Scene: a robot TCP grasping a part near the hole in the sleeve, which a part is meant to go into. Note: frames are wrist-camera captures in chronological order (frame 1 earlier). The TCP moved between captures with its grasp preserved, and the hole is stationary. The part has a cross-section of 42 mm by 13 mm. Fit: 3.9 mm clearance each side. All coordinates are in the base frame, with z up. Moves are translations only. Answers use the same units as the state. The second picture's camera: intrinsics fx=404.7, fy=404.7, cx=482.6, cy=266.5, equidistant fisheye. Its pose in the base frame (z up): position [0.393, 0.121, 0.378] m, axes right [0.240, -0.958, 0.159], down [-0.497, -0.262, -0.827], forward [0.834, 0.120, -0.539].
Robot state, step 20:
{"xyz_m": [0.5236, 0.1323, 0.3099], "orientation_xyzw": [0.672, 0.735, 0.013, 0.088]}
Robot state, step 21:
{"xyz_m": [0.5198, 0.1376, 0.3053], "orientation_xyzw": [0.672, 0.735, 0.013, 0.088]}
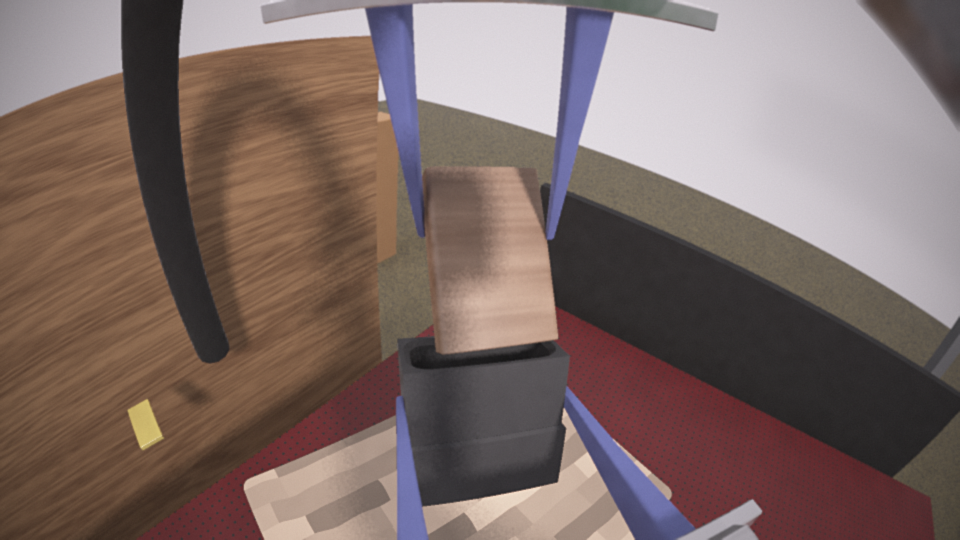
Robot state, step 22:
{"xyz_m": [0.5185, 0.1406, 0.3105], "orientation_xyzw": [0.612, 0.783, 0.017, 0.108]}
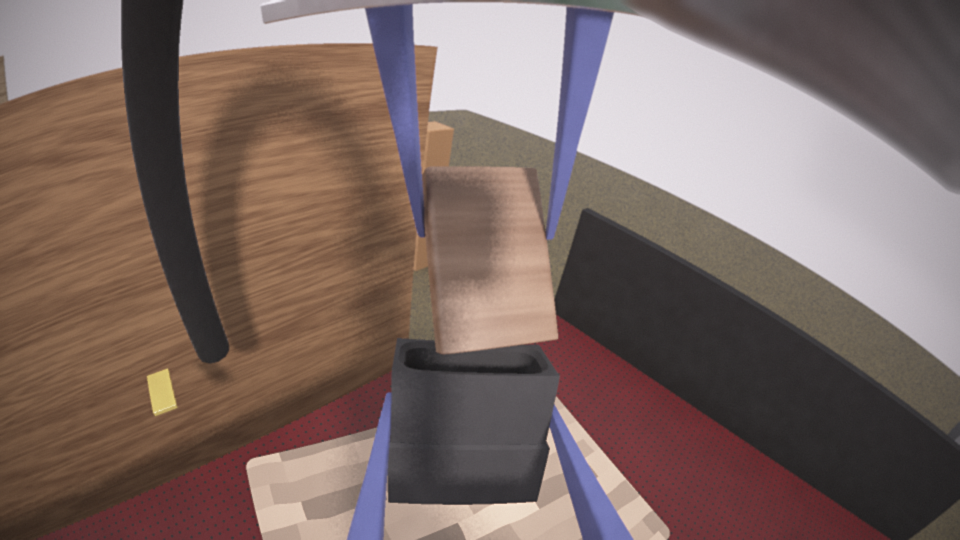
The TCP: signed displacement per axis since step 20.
[-0.0051, 0.0083, 0.0006]

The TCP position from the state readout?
[0.5185, 0.1406, 0.3105]
